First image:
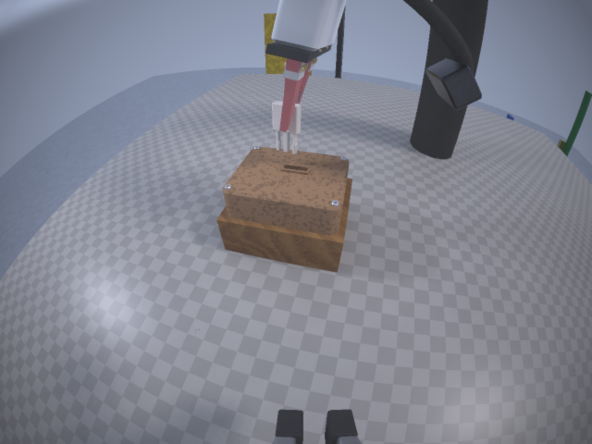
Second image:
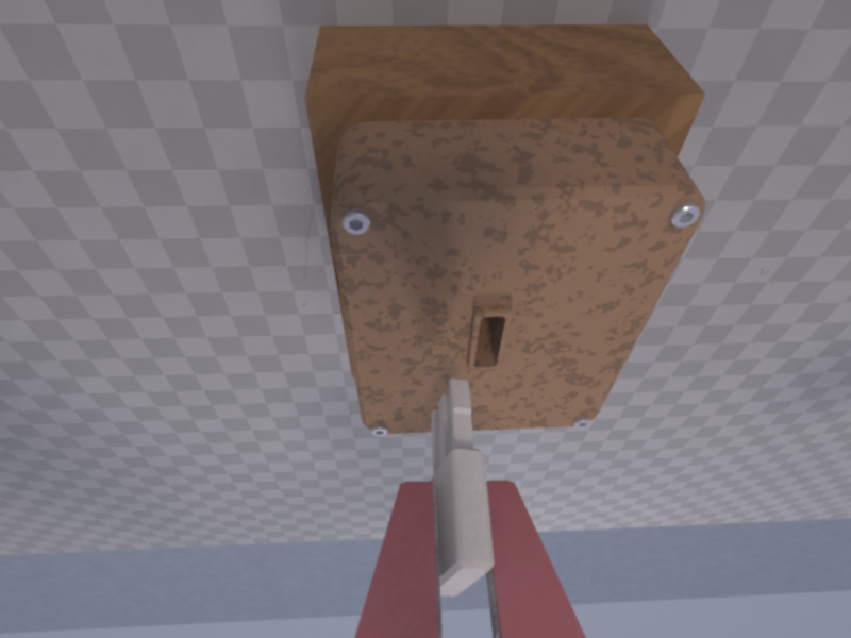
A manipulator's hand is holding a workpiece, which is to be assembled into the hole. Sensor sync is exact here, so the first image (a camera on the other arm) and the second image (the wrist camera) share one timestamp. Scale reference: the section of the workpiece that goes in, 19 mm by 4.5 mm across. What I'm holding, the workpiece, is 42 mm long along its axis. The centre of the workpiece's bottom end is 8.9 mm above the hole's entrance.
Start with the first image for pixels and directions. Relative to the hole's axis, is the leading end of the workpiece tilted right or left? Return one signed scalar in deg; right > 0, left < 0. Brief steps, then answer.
Leading end at (286, 151)
10 mm back along its center line: (286, 140)
If it were straight, that would be at (286, 140)
The difference has a component of 0.1 px right
At about 1.22 px/mm, that's 0.1 / 1.22 = 0.1 mm
Its back end leans asin(0.1 / 10) = 1° that way, so its leading end points left
Final answer: -1
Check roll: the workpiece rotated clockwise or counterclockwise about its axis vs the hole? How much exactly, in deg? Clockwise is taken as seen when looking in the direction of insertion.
15 degrees clockwise
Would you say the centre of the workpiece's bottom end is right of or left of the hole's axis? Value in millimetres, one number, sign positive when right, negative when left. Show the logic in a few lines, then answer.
Leading end at (286, 151), hole at (295, 167)
Gap along the axis ≈ 8.9 mm
Pushed straight in, it lands at (286, 160)
Its miss has a component of 8.8 px left
Scale that way ≈ 1.19 px/mm
Offset = 8.8 / 1.19 = 7.4 mm
Final answer: -7.4
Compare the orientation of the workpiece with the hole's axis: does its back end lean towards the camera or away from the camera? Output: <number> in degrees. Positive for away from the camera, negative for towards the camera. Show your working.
Leading end at (286, 151)
10 mm back along its center line: (286, 140)
If it were straight, that would be at (286, 140)
The difference has a component of 0.2 px away from the camera
At about 0.54 px/mm, that's 0.2 / 0.54 = 0.4 mm
Its back end leans asin(0.4 / 10) = 2° that way, so its leading end points towards the camera
Final answer: 2
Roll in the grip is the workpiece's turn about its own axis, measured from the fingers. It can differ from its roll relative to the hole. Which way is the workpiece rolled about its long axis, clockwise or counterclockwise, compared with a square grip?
clockwise
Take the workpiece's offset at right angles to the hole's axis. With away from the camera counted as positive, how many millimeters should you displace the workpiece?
-12.4 mm
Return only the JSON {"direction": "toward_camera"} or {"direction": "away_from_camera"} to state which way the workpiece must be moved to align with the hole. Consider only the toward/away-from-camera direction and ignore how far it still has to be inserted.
{"direction": "toward_camera"}
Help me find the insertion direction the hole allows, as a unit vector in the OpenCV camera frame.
[0.00, 0.71, 0.70]
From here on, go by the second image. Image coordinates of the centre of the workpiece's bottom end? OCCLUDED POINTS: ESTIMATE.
(449, 398)
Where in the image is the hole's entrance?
(489, 343)
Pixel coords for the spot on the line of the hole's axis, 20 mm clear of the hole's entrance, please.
(500, 415)
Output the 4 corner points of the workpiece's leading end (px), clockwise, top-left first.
(450, 378), (468, 380), (447, 415), (431, 413)
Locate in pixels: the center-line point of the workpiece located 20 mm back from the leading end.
(453, 474)
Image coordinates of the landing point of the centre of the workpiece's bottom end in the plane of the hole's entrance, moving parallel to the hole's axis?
(446, 368)
